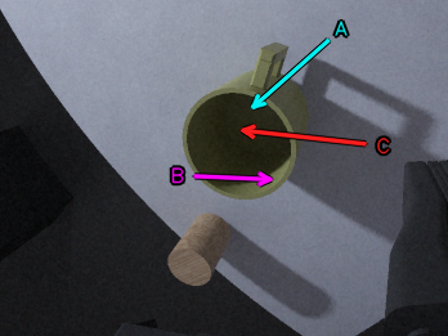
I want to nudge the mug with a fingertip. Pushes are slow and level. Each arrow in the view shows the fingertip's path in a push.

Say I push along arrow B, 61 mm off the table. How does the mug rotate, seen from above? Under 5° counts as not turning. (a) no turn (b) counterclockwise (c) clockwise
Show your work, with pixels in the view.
The push goes from [195, 176] to [270, 179].
In the view, it goes mostly right.
The center of mass is at [256, 119]. Projected to the push's height, it's at [249, 126].
The push's line passes below the center of mass.
Pushing right, below the center of mass, turns it counterclockwise.
Answer: b
